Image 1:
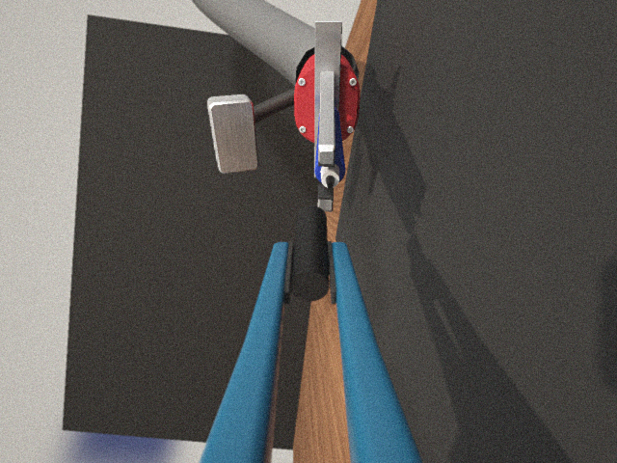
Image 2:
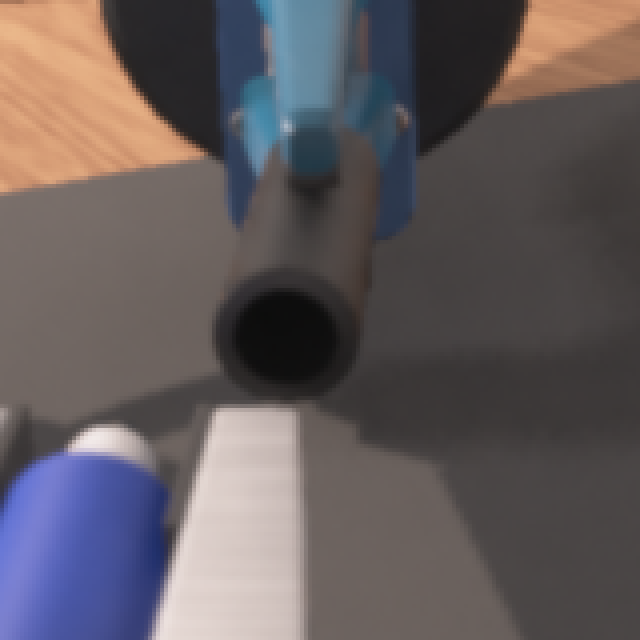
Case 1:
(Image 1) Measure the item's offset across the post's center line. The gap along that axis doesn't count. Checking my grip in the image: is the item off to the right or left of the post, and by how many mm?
Left, 7.3 mm
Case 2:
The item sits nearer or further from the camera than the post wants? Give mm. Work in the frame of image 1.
Further, 14.2 mm.
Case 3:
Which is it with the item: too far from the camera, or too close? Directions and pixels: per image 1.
Too far from the camera, 14.2 mm.
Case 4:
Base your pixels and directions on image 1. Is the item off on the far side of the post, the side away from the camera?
Yes
